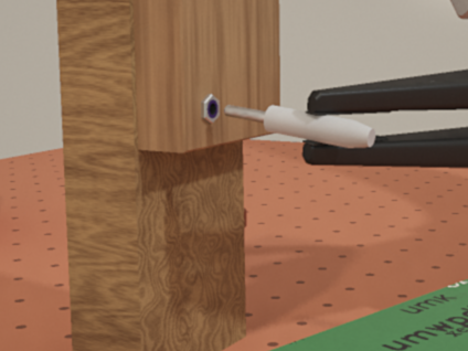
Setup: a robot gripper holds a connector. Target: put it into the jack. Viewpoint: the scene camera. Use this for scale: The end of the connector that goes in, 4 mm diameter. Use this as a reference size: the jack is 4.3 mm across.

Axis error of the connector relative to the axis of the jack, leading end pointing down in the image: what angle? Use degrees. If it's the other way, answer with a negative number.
-7
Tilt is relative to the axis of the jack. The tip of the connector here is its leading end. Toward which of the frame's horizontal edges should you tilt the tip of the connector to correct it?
Toward the bottom edge
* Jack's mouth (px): [212, 109]
